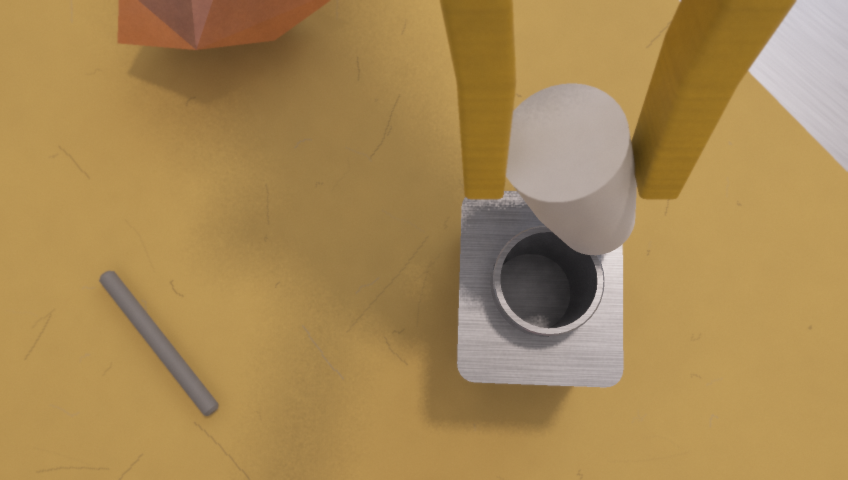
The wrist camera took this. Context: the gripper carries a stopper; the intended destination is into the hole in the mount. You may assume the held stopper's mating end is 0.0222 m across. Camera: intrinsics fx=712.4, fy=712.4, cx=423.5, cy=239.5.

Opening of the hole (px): (548,279)
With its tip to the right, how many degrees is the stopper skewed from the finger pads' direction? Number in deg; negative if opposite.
20
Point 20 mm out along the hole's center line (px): (560,270)
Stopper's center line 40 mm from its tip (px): (562,142)
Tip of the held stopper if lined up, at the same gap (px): (550,278)
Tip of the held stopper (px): (595,218)
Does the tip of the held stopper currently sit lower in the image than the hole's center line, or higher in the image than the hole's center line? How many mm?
Higher, 14 mm
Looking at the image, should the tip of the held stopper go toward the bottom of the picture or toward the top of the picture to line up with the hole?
Down
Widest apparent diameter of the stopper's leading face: 79 px
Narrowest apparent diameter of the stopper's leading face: 71 px
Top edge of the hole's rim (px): (547,232)
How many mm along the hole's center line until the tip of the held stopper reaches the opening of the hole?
Can't tell exactly when looking along the axis: roughly 0 to 7 mm. A side view would settle it.
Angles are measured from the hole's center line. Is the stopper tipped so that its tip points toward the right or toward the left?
Its tip points toward the right.
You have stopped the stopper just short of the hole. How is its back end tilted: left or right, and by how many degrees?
Left, 18°
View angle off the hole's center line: 9°
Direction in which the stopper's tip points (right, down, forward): [0.36, 0.32, 0.88]
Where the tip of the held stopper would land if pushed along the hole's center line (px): (592,221)
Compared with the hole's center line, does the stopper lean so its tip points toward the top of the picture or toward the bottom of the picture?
Down
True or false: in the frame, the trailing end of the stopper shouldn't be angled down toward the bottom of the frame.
False
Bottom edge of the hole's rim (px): (550,328)
